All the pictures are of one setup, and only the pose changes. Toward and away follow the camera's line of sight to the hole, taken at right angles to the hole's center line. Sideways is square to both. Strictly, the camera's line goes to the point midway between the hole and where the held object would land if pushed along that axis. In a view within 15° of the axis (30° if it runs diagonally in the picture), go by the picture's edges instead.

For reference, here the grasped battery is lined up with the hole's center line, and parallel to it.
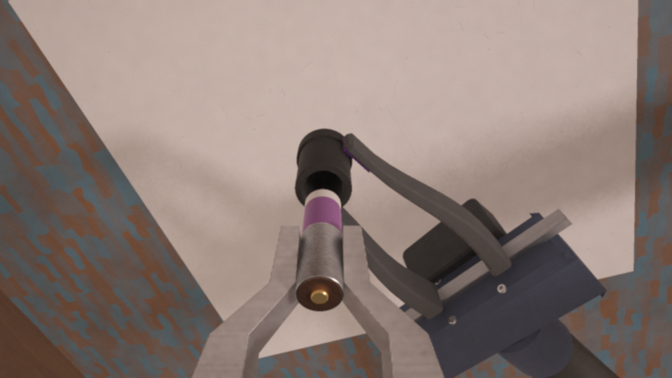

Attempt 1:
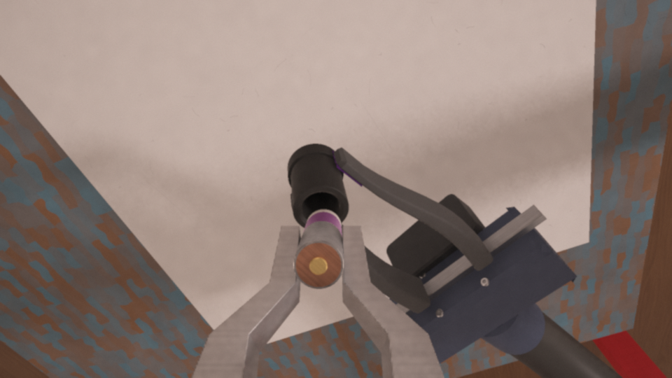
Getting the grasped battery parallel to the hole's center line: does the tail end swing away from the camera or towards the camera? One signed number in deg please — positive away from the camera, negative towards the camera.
27.0

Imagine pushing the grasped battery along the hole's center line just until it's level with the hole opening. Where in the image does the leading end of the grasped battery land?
(321, 209)

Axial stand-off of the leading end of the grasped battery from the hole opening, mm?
12 mm

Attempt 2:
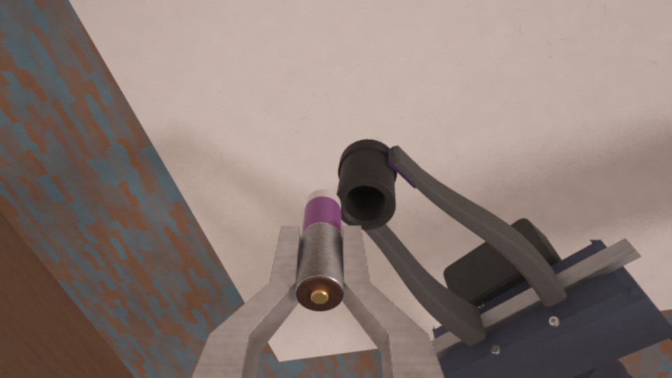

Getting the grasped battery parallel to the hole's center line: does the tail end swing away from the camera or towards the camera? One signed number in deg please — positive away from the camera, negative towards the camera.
0.8

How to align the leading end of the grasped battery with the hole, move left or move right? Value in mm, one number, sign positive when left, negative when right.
-17

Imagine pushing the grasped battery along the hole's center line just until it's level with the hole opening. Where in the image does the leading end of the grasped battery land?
(323, 202)

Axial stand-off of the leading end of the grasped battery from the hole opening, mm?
2 mm

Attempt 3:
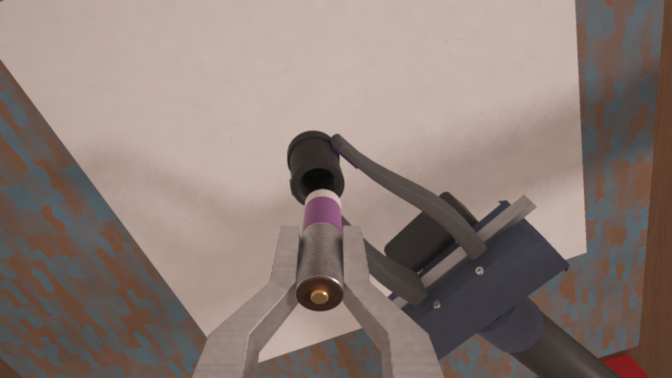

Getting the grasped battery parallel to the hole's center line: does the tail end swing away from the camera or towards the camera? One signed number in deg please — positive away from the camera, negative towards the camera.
-0.5

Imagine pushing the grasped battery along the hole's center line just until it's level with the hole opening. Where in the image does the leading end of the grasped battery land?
(318, 178)

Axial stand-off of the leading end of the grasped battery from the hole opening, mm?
23 mm

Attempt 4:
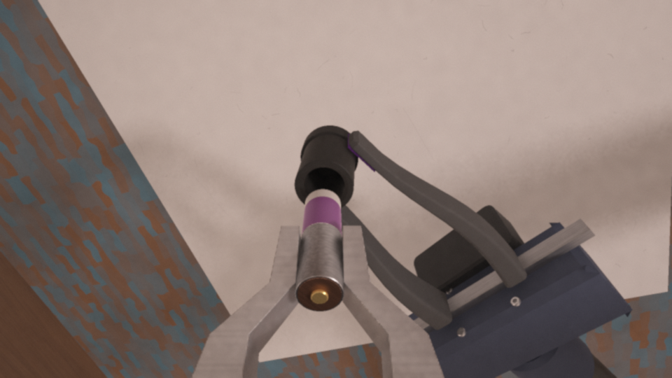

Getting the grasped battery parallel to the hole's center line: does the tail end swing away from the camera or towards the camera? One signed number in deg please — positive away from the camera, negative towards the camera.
-0.2

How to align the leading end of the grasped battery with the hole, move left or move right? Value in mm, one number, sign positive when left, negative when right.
1

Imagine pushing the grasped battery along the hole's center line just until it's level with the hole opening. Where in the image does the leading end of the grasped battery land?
(324, 196)

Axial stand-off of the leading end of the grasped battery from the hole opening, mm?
6 mm

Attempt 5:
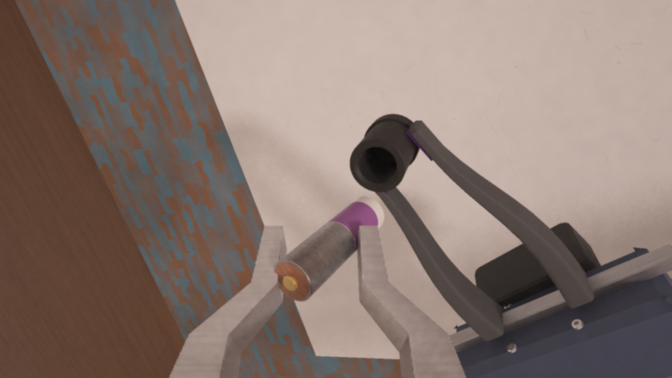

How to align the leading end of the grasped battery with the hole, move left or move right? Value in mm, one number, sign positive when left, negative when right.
7

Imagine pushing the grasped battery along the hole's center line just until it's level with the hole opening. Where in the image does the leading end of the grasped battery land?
(380, 191)

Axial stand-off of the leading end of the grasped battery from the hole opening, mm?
20 mm

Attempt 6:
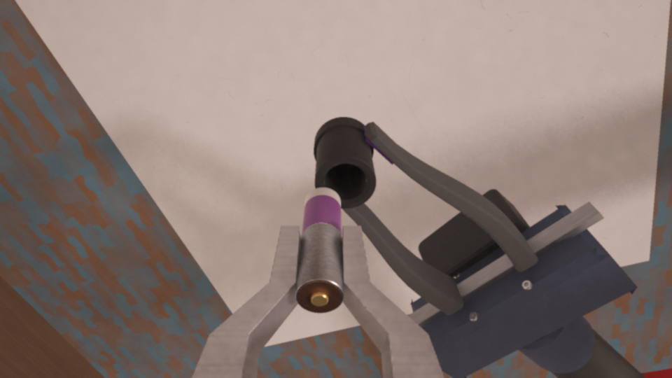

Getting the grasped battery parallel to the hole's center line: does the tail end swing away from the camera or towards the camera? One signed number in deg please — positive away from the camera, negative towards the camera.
0.0

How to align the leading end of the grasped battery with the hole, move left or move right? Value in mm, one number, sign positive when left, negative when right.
-9

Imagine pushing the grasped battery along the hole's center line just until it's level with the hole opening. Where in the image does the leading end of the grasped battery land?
(323, 198)

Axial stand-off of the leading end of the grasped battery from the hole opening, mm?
3 mm

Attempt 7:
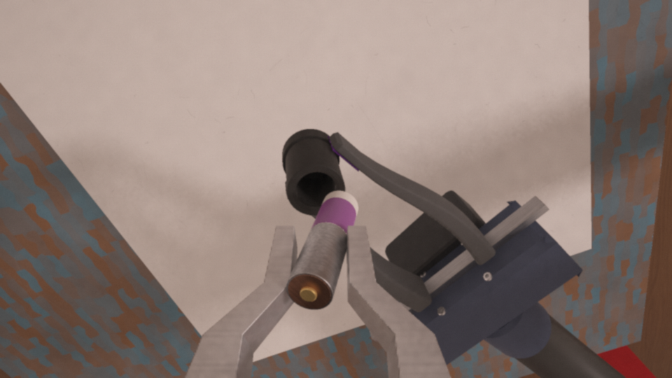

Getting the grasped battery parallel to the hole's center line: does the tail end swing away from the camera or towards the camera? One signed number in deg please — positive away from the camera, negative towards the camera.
4.9

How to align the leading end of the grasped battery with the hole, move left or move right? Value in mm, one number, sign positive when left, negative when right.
9

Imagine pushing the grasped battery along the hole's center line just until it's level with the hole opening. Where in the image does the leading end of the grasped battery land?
(337, 193)

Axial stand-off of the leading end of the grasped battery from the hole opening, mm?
10 mm
